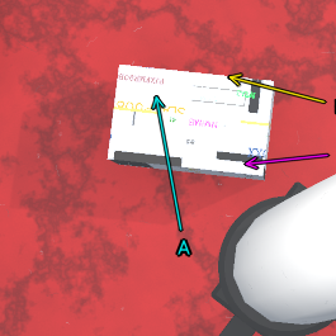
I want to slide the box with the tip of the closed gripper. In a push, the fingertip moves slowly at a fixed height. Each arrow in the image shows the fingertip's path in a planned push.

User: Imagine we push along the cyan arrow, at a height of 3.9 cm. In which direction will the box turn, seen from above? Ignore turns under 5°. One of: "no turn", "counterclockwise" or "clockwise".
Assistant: clockwise
